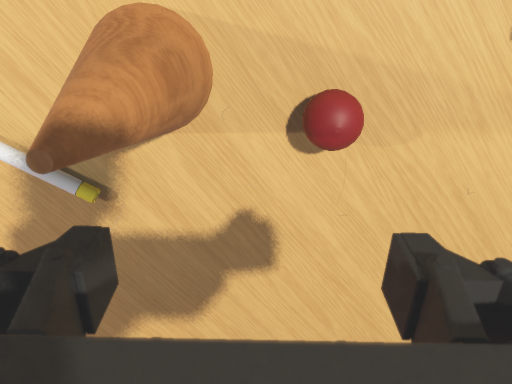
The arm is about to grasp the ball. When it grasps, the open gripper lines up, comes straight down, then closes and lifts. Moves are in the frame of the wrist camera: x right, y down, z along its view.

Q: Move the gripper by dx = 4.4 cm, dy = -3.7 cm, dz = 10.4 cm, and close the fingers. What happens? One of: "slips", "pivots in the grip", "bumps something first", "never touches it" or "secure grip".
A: slips

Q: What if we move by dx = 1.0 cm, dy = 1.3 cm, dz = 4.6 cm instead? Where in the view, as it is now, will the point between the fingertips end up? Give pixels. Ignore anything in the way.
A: (274, 271)

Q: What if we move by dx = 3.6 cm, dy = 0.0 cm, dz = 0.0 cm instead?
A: (368, 258)
